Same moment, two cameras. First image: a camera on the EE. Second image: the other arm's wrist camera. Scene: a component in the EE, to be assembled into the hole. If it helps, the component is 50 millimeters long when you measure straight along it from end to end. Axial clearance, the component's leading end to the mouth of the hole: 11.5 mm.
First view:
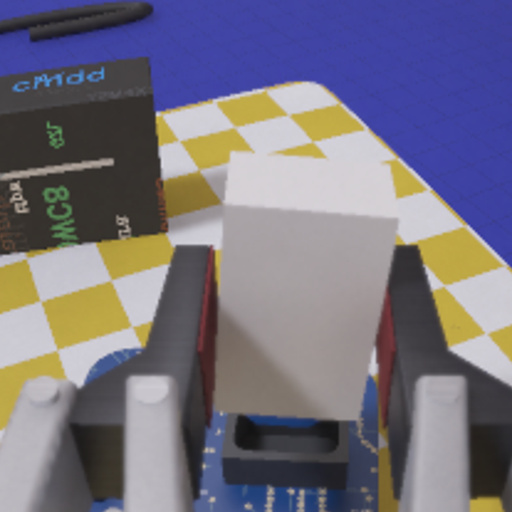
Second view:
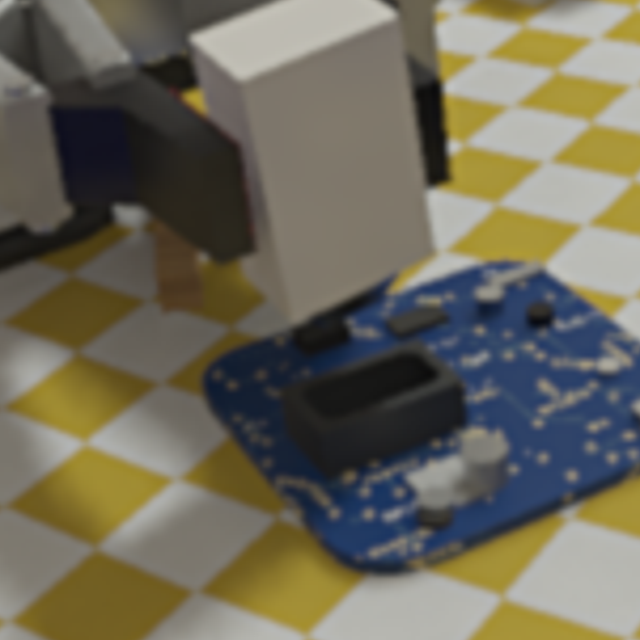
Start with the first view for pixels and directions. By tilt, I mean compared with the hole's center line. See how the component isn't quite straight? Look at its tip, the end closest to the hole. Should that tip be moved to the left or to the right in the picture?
Right

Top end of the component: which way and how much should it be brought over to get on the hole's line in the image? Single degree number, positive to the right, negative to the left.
-6°

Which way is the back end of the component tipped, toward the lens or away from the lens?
Away from the lens

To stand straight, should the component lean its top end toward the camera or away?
toward

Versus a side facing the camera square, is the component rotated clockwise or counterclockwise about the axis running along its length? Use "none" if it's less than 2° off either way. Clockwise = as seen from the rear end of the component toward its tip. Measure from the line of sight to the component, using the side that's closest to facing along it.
counterclockwise

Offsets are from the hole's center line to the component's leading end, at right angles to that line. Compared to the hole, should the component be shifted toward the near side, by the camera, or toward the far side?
Toward the far side, 5.7 mm.

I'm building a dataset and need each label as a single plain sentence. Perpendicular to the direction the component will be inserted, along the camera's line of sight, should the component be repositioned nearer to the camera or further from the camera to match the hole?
It should be repositioned further from the camera.
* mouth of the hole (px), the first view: (286, 431)
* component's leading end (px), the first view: (282, 416)
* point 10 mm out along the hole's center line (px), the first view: (286, 398)
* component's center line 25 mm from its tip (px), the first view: (295, 312)
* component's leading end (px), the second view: (348, 305)
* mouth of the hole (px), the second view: (371, 384)
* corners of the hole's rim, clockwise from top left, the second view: (295, 390), (413, 347), (447, 378), (326, 423)
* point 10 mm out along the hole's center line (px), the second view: (364, 331)
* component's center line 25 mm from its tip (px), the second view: (321, 174)
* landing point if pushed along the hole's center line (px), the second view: (356, 366)
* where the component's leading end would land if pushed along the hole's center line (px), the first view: (283, 453)

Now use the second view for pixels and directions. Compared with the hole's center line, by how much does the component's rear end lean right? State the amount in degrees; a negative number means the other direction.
-3

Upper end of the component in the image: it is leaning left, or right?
left
